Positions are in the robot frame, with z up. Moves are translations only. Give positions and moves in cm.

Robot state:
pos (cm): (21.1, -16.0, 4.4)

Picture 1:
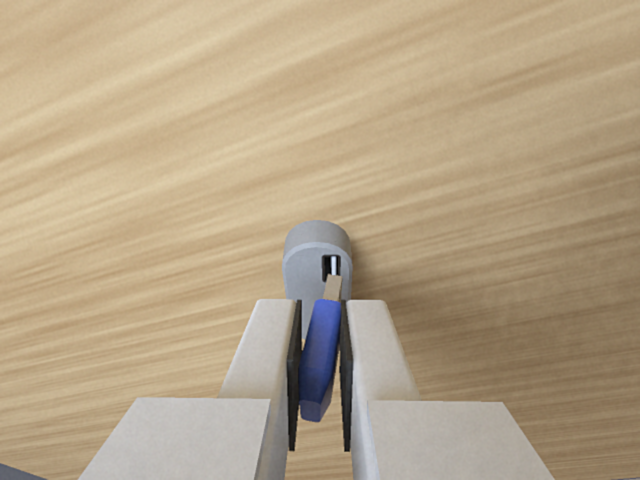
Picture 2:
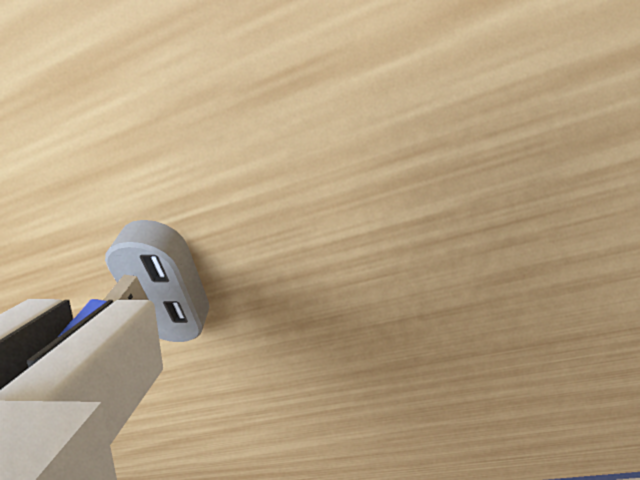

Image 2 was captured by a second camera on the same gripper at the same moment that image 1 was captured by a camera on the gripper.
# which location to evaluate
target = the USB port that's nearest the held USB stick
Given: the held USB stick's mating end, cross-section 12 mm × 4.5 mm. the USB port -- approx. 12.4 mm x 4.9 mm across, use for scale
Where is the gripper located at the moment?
(21.1, -16.0, 4.4)
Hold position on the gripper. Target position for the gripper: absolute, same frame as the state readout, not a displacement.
(21.1, -16.0, 4.4)
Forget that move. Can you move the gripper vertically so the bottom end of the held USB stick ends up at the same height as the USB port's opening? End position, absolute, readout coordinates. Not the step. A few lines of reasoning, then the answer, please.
Now at (21.1, -16.0, 4.4)
Move by (0.0, 0.0, -1.3)
x: 21.1 + 0.0 = 21.1
y: -16.0 + 0.0 = -16.0
z: 4.4 - 1.3 = 3.1
=> (21.1, -16.0, 3.1)
